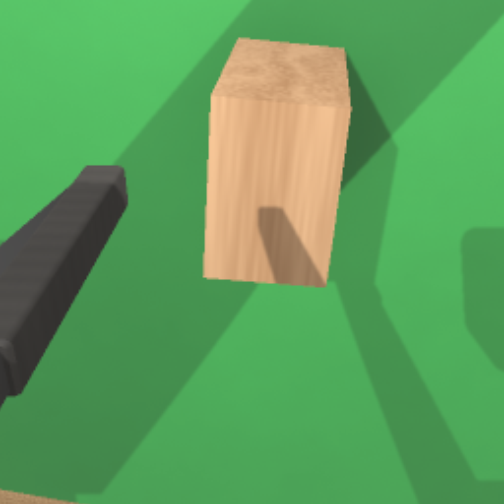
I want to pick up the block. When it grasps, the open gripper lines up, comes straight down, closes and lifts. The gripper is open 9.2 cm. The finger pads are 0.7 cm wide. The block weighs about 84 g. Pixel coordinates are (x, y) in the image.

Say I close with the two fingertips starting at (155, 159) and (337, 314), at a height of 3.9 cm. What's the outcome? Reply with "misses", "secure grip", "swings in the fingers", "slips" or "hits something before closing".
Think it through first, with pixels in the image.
Way in: clear.
The fingers overlap it by 0.7 cm from their tips.
They meet a corner or a slope.
That's too steep for friction to hold.
Answer: slips
